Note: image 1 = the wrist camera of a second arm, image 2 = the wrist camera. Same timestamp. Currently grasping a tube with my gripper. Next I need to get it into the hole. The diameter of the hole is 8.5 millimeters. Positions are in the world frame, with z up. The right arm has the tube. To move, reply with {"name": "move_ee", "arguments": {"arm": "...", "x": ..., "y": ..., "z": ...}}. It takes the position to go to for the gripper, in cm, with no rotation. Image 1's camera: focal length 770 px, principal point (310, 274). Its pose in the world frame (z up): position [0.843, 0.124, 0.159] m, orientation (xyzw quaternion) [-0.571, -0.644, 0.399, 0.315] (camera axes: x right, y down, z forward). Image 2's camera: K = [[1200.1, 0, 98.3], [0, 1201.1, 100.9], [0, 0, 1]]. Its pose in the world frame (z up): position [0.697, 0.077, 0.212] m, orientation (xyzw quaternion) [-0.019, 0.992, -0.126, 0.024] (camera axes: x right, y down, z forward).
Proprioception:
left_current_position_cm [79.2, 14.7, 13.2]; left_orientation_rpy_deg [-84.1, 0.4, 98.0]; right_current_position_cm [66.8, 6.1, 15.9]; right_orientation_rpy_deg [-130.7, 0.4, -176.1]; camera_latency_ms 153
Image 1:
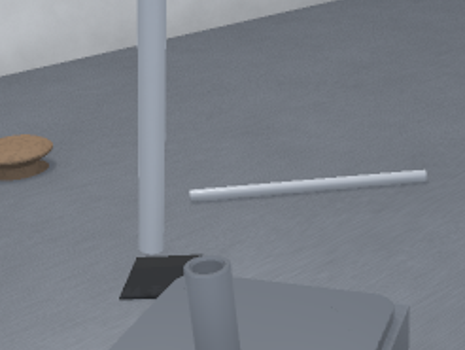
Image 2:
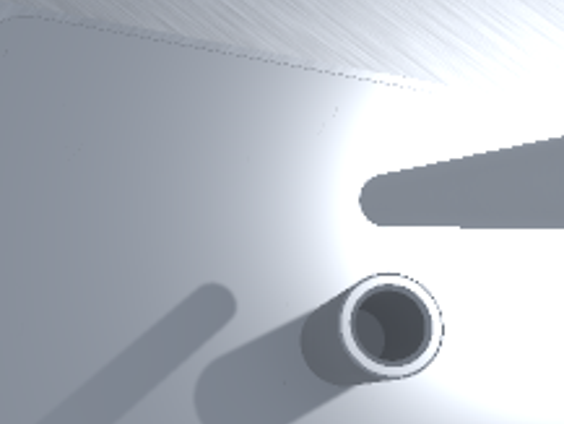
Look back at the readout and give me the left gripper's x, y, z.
[79.2, 14.7, 13.2]

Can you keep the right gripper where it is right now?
{"name": "move_ee", "arguments": {"arm": "right", "x": 66.8, "y": 6.1, "z": 15.9}}
